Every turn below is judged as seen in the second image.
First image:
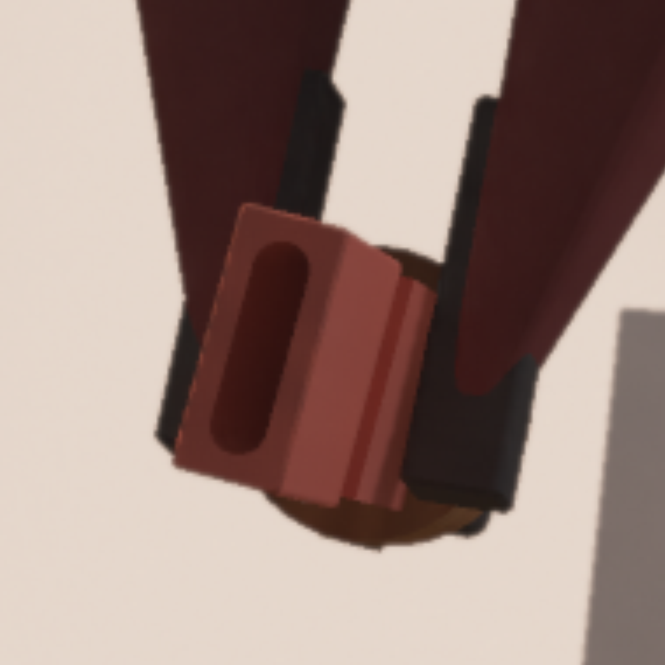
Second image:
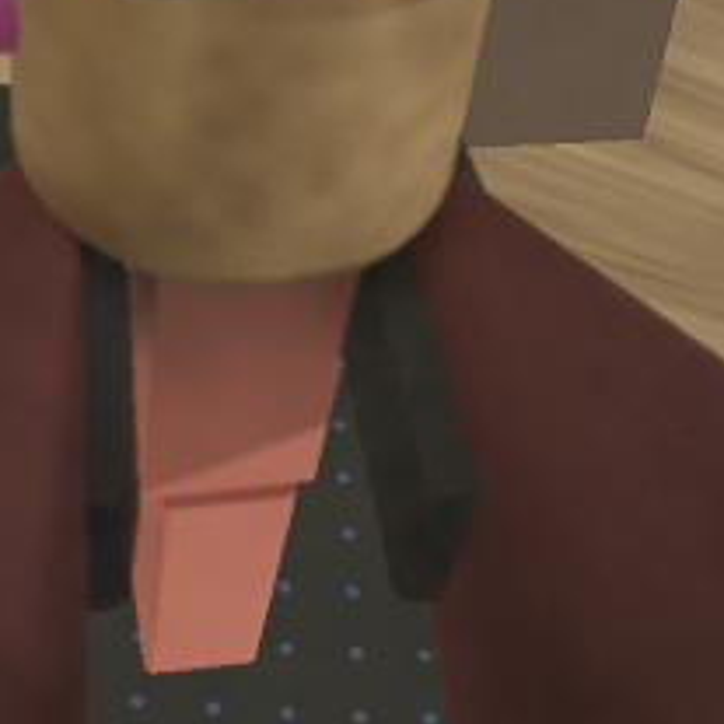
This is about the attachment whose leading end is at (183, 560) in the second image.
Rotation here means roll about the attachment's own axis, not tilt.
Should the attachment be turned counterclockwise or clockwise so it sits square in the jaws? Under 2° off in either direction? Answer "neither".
Clockwise
